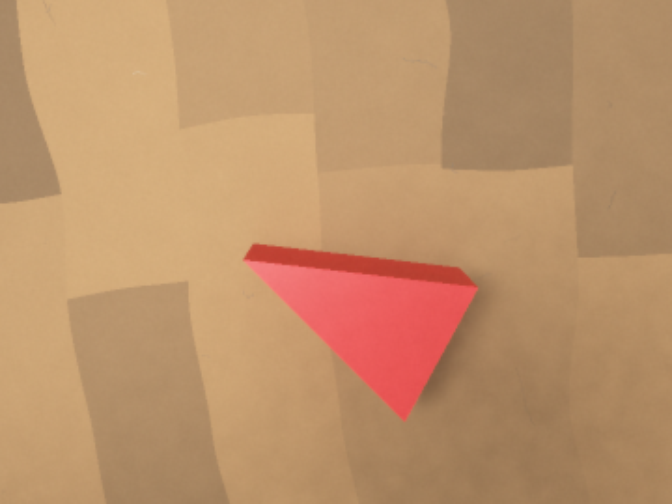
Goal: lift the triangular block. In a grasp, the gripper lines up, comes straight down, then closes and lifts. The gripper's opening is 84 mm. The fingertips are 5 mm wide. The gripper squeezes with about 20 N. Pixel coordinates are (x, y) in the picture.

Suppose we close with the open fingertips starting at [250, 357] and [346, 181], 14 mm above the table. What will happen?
It's held firmly, and lifts cleanly.
